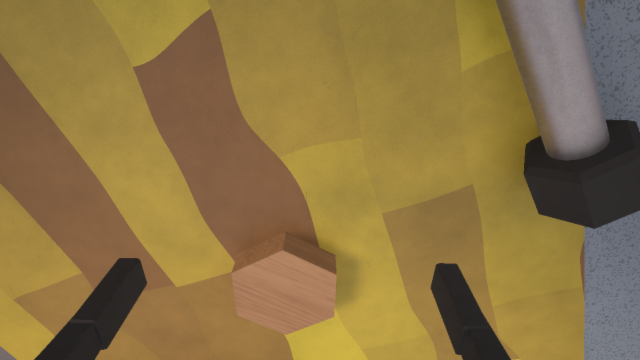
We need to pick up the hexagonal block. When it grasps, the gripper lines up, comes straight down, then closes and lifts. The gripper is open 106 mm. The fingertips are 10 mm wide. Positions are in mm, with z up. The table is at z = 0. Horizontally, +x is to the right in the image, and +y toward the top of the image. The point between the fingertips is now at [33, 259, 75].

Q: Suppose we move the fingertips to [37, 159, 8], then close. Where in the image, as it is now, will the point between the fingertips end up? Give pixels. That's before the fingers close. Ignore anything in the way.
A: [310, 312]

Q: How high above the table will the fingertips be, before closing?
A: 8 mm

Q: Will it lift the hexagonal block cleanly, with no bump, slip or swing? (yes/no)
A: no

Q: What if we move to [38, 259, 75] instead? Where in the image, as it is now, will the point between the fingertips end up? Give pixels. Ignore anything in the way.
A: [303, 273]

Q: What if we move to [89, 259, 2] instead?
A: [400, 180]

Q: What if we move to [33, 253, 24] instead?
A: [297, 209]

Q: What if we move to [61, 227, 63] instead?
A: [357, 307]

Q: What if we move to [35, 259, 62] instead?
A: [297, 250]

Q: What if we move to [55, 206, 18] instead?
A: [339, 271]
